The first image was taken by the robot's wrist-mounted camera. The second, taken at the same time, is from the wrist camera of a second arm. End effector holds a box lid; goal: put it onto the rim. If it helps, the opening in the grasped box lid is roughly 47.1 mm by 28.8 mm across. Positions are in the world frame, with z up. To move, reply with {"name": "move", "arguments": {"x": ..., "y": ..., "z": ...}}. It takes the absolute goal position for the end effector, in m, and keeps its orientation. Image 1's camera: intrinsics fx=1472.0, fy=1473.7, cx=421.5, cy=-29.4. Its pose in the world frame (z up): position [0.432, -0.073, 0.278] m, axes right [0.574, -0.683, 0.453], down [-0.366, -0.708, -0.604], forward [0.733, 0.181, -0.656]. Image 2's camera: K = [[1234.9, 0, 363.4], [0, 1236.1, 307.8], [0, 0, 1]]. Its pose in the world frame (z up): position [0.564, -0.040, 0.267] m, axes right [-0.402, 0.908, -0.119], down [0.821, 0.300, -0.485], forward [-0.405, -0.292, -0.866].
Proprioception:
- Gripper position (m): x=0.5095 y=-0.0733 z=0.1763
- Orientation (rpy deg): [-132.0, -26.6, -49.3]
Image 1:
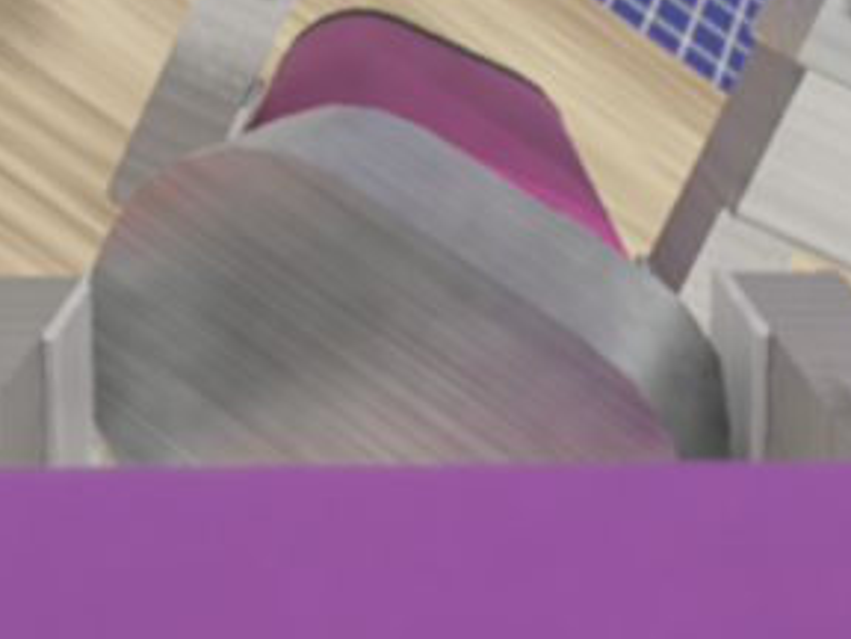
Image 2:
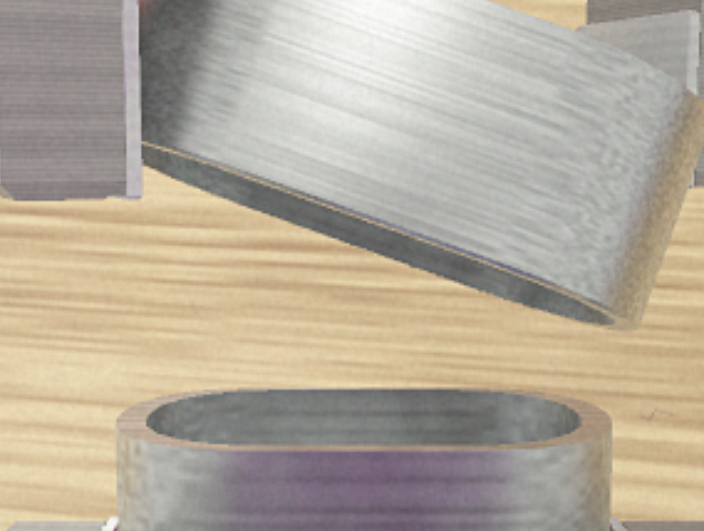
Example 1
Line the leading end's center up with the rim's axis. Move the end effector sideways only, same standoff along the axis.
{"name": "move", "arguments": {"x": 0.5073, "y": -0.0742, "z": 0.1731}}
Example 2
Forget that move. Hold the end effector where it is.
{"name": "move", "arguments": {"x": 0.5095, "y": -0.0733, "z": 0.1763}}
